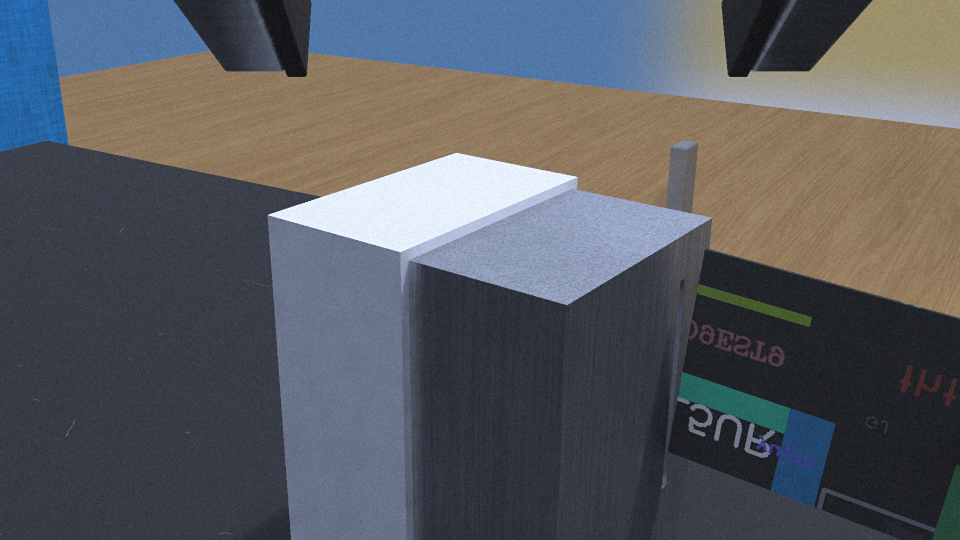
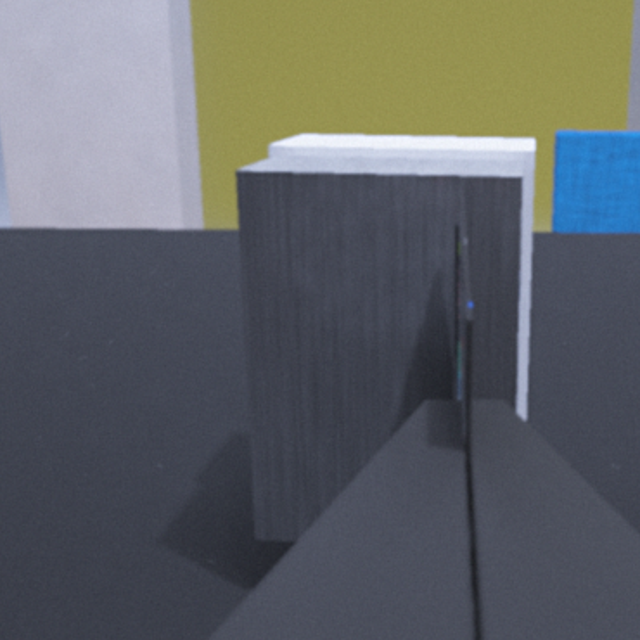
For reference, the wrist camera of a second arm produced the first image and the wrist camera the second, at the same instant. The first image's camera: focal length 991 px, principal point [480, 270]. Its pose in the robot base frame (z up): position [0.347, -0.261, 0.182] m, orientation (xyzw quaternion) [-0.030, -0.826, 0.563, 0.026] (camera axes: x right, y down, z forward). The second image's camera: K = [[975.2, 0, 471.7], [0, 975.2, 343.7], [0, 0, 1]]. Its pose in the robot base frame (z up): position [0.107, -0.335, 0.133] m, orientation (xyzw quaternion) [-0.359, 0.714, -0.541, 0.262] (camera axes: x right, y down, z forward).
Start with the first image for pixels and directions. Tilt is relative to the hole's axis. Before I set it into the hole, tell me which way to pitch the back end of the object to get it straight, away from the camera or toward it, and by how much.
Toward the camera by 7°
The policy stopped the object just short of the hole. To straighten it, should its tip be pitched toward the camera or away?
Its tip should be pitched away from the camera.
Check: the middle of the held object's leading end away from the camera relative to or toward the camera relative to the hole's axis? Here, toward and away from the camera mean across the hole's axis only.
Toward
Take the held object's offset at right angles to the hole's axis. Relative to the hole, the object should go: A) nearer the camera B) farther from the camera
B
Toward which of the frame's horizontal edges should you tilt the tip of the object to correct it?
Toward the bottom edge
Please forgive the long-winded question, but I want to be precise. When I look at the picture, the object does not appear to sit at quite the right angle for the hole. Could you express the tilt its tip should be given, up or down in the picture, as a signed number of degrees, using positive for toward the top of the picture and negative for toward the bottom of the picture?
-2°
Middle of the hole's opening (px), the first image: [672, 387]
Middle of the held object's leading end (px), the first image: [685, 354]
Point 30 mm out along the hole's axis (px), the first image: [795, 426]
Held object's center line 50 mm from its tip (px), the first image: [908, 427]
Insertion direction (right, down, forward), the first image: [-0.81, -0.22, 0.55]
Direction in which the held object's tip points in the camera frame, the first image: [-0.85, -0.27, 0.45]
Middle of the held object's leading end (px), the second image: [460, 307]
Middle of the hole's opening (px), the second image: [459, 343]
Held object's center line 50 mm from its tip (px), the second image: [463, 394]
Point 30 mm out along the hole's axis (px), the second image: [448, 383]
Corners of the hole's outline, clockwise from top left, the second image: [454, 225], [466, 225], [463, 453], [452, 453]
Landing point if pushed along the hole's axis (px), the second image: [461, 304]
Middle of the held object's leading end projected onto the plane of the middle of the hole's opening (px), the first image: [676, 351]
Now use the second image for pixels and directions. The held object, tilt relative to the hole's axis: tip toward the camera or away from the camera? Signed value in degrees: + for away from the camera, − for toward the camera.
-3
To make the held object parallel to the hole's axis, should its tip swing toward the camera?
No
